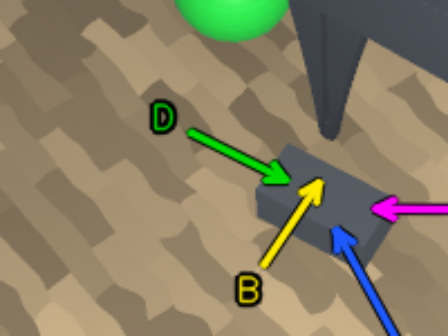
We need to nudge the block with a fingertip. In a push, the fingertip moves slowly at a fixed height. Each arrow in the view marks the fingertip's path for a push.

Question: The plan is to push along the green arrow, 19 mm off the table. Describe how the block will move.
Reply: It slides along with almost no turn.
